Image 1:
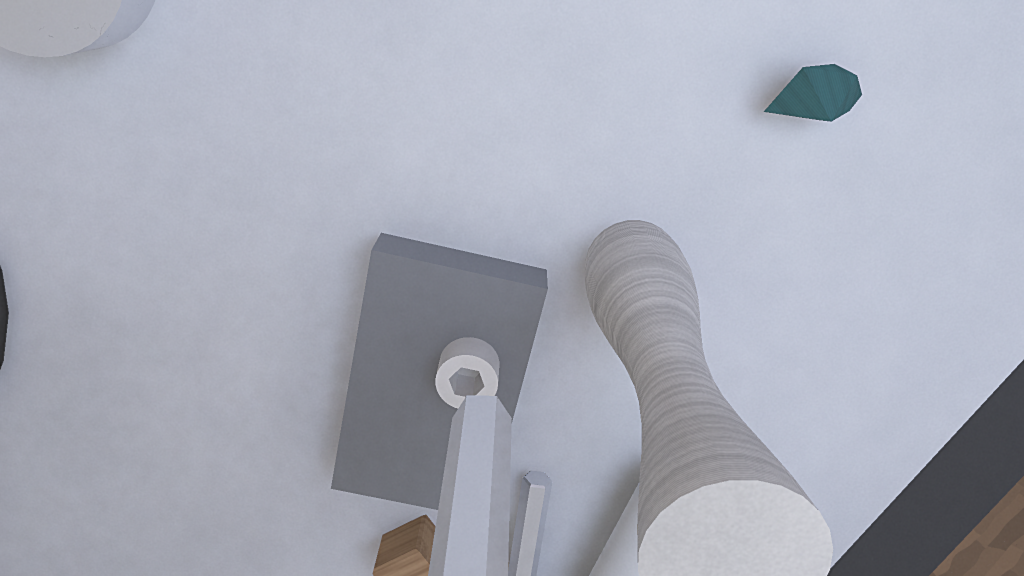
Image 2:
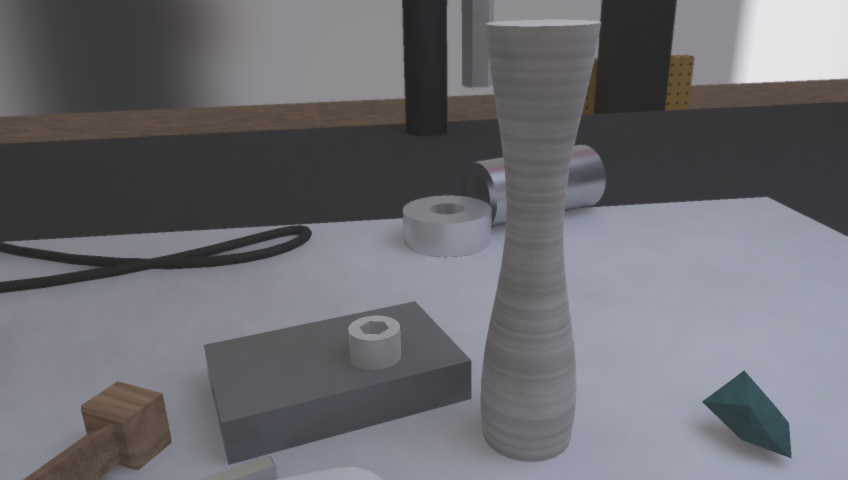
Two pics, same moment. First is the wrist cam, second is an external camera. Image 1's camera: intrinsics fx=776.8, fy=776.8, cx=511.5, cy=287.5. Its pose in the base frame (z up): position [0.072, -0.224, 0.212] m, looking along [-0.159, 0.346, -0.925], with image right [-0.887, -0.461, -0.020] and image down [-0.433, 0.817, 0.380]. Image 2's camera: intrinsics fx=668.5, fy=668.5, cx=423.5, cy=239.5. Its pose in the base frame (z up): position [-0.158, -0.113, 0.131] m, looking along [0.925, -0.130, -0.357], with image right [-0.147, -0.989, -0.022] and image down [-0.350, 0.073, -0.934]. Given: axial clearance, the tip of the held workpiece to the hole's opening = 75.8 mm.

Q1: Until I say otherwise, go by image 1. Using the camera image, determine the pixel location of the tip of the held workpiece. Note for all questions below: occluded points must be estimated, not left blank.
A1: (482, 416)

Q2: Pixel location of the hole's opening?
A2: (466, 382)

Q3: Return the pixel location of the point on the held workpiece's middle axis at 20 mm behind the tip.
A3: (475, 492)

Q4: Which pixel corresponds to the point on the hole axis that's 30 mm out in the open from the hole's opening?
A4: (457, 445)

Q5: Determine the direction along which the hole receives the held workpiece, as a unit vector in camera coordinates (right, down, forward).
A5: [0.02, -0.38, 0.92]

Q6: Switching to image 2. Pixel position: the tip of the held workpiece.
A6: (477, 86)

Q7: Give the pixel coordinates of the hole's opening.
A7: (374, 327)

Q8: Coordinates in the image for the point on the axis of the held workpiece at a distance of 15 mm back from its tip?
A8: (477, 36)

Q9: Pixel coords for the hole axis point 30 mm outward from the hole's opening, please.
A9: (369, 243)

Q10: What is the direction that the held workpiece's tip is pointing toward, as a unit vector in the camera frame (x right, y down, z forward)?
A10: [0.03, 0.93, 0.37]

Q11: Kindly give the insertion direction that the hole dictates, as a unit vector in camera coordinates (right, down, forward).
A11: [0.02, 0.93, 0.36]

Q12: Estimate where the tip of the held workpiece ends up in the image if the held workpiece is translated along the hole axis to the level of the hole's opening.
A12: (476, 306)

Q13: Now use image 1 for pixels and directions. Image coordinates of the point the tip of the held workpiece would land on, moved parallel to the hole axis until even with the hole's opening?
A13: (498, 257)

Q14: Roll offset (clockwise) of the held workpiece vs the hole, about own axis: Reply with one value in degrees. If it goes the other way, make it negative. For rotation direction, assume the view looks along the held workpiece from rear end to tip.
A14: -13

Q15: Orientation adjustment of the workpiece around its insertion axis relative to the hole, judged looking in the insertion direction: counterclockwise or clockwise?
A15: clockwise

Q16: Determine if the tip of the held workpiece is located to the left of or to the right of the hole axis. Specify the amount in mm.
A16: 4.1 mm right

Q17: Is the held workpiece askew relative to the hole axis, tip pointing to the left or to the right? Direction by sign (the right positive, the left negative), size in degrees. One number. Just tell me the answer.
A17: 0

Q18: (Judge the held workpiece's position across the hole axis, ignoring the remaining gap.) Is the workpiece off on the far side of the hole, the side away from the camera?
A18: No

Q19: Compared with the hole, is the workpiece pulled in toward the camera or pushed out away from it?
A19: Pulled in

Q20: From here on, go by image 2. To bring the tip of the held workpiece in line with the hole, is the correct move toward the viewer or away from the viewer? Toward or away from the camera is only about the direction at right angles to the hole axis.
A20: toward

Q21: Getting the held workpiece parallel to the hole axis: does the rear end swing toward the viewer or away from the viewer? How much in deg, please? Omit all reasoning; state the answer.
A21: 1 deg away
